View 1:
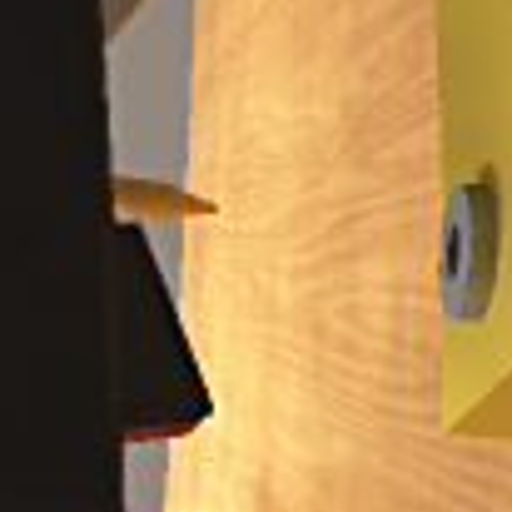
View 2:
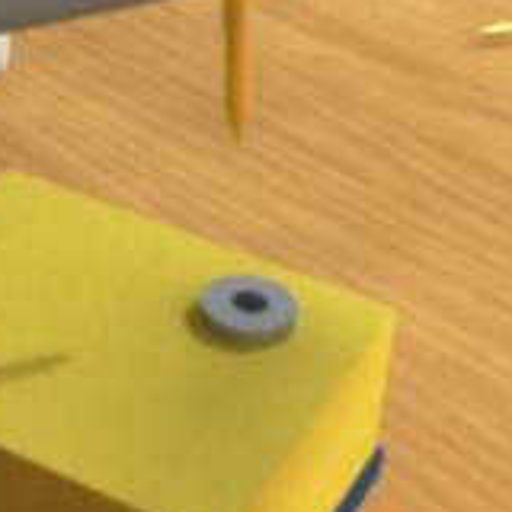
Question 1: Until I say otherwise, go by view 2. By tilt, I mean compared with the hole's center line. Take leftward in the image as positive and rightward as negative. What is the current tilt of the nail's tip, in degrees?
-6°

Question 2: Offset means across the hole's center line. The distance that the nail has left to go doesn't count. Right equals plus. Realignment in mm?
3.4 mm
